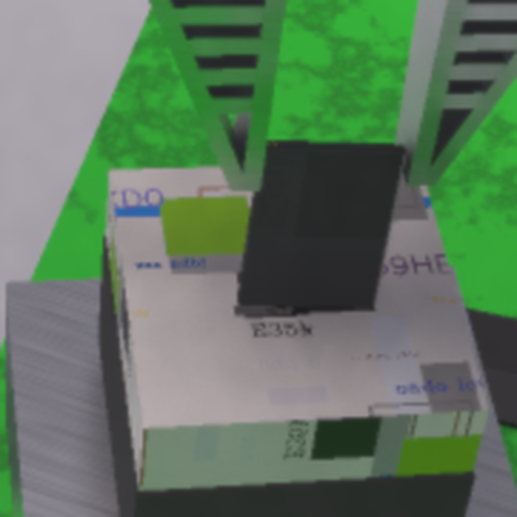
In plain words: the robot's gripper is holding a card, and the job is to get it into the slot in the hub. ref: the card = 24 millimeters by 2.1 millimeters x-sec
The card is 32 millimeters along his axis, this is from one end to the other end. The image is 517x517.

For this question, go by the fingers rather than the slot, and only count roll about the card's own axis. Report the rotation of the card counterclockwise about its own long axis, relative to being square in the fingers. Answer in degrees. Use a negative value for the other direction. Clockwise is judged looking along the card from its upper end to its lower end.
0

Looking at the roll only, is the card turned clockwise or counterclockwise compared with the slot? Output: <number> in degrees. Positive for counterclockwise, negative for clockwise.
0

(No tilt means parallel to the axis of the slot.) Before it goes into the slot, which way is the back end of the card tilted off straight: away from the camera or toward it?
The back end is tilted 11° away from the camera.
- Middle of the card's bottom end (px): (306, 303)
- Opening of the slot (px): (304, 308)
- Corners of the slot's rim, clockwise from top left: (233, 305), (372, 300), (375, 310), (235, 316)
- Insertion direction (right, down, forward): [-0.11, 0.68, 0.72]
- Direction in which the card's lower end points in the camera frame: [-0.15, 0.81, 0.57]
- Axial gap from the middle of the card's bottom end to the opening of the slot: 1.1 mm
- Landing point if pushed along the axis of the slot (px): (305, 308)
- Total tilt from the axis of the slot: 11 deg
